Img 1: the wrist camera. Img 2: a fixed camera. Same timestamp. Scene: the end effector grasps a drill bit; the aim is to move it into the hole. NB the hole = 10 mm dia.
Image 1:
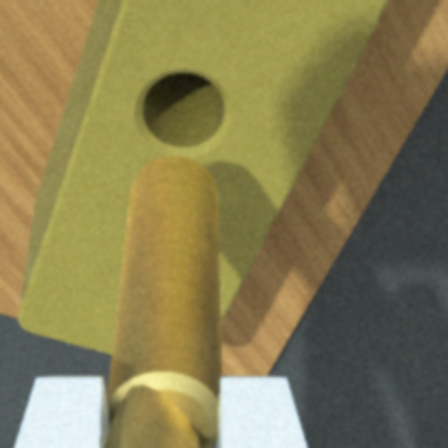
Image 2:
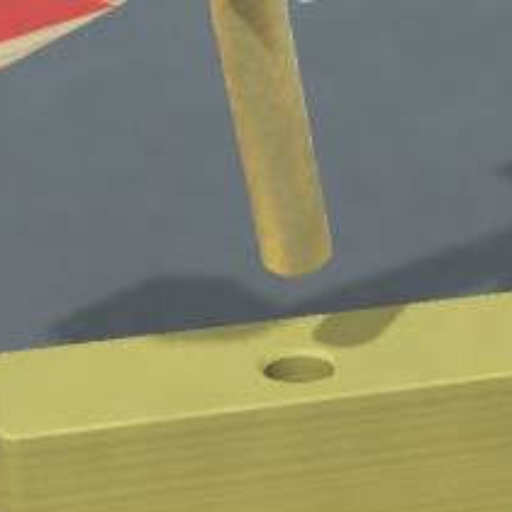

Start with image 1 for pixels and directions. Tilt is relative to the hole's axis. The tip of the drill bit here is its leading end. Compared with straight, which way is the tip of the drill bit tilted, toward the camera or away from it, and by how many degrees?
Away from the camera, 9.7°

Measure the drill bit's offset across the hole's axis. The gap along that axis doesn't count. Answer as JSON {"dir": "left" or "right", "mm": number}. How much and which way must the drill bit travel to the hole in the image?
{"dir": "right", "mm": 1.0}
